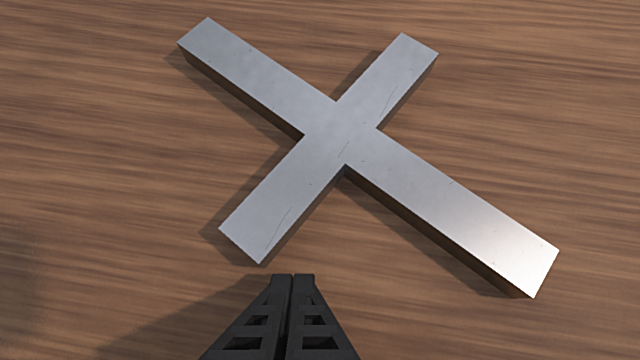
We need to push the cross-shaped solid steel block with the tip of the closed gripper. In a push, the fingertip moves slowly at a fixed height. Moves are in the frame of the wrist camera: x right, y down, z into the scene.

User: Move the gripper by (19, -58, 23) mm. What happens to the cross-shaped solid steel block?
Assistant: It slides along with almost no turn.

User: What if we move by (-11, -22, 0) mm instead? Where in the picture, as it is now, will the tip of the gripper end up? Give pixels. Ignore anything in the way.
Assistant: (260, 225)
